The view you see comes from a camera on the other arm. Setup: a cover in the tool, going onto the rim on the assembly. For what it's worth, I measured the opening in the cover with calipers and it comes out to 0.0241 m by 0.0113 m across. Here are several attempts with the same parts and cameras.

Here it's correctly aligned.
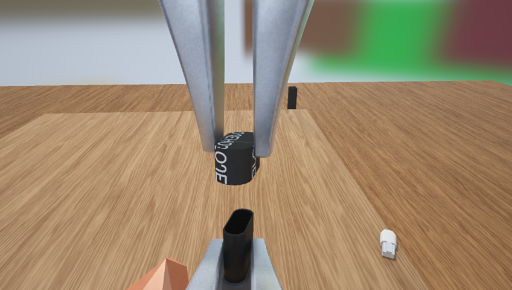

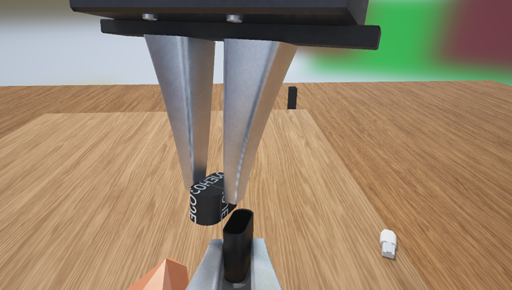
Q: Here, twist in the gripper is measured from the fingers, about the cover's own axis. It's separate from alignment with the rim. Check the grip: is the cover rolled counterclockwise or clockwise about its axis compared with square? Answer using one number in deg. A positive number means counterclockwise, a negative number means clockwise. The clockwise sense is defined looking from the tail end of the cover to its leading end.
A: 0

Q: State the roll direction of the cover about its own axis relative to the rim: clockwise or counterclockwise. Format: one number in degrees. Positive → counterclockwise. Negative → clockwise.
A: -12

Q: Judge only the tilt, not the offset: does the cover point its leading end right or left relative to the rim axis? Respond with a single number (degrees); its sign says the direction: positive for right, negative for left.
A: -3

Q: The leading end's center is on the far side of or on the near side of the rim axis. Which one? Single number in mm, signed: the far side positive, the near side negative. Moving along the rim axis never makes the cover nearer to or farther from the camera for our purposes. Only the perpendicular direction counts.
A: +9.4

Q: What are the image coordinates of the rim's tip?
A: (239, 221)

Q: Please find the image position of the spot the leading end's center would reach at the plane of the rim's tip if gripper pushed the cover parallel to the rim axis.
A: (214, 211)

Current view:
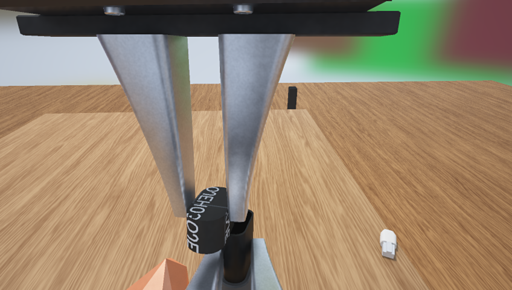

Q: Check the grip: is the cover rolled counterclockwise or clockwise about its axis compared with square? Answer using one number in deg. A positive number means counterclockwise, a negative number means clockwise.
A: -3

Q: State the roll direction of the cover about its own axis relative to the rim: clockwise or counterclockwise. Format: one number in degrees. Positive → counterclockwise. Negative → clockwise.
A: +3

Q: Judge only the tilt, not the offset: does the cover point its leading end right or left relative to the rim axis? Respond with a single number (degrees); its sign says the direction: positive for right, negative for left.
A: -2

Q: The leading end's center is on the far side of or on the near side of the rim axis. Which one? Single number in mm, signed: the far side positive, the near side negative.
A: -8.3

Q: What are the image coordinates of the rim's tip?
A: (239, 221)

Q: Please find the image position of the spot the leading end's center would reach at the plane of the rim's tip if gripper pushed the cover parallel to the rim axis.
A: (212, 233)

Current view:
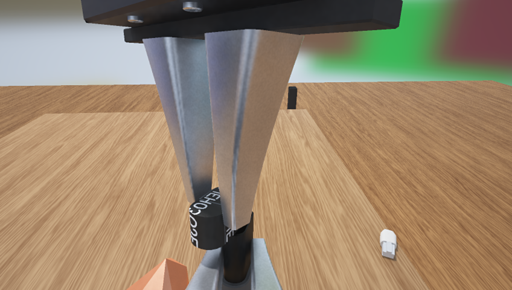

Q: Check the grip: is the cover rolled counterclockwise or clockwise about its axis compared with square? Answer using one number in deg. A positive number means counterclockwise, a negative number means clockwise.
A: +20

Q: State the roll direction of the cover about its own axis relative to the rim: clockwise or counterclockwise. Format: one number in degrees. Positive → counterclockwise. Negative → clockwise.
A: -12

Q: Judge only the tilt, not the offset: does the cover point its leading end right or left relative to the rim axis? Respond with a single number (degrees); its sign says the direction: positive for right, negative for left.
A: 0

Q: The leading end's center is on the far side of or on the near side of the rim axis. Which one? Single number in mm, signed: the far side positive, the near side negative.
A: -6.5

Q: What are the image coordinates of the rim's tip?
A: (239, 221)

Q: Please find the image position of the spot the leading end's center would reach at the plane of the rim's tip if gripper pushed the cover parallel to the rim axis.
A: (218, 230)

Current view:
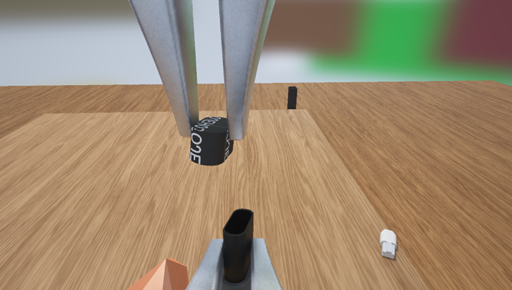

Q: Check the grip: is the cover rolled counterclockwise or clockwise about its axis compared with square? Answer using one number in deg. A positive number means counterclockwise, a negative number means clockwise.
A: 0

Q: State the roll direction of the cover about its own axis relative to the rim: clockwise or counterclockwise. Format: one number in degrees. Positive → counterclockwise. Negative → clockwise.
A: +3

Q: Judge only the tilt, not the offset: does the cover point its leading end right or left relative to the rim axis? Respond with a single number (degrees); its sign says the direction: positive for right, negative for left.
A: -6

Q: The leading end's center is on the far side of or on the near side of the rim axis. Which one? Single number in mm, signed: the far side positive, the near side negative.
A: +11.3

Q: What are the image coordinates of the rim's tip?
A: (239, 221)

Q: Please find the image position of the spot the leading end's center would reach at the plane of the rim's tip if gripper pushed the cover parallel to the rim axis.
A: (214, 209)

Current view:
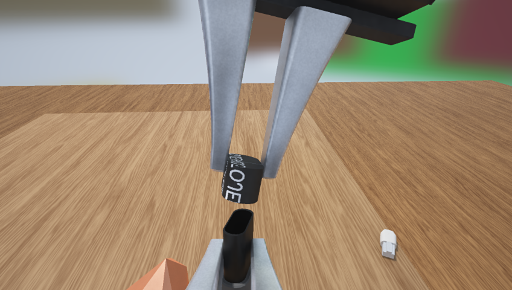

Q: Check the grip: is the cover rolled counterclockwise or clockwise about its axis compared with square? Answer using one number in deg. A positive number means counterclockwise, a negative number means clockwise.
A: 0

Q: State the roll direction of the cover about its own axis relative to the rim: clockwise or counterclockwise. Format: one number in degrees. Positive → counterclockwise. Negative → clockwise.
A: +20

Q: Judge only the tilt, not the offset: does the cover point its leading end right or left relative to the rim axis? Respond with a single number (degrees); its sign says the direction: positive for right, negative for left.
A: -10

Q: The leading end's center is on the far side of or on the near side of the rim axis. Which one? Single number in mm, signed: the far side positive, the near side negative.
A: -0.2

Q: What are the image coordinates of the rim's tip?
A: (239, 221)

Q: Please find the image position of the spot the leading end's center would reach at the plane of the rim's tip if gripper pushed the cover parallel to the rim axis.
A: (238, 221)

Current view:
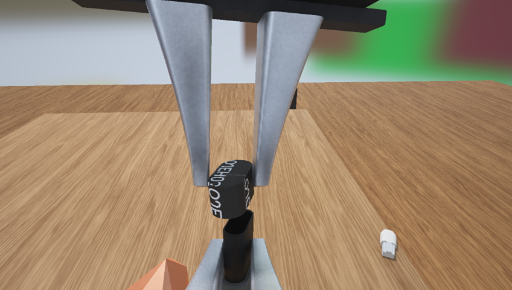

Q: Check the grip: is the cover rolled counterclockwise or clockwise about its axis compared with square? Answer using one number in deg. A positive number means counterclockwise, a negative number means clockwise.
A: -21

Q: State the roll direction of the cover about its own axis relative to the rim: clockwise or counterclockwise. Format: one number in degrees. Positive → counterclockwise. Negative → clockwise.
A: 0

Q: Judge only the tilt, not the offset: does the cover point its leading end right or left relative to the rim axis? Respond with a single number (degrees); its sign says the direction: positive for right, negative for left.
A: +4

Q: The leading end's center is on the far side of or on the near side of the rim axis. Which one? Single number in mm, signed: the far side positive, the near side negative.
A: +0.7

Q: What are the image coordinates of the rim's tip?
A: (239, 221)

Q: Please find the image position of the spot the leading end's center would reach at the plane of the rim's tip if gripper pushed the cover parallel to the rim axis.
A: (234, 220)

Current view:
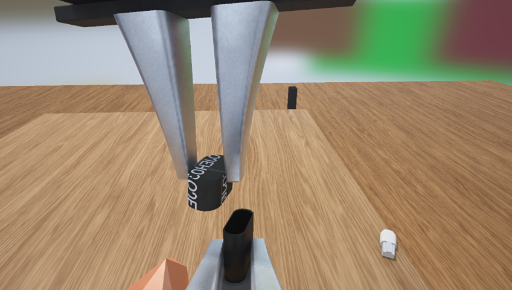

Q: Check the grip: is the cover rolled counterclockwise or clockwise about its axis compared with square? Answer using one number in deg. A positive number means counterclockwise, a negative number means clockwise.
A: -3

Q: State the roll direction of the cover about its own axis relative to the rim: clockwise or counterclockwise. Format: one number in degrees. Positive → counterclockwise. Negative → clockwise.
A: -1

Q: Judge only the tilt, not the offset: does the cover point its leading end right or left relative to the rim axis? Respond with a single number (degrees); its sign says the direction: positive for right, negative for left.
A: -4

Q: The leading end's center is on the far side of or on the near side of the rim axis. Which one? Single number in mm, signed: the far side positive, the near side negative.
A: +7.4

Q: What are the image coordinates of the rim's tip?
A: (239, 221)

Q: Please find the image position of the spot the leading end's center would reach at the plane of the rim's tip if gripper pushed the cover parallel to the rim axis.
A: (211, 214)
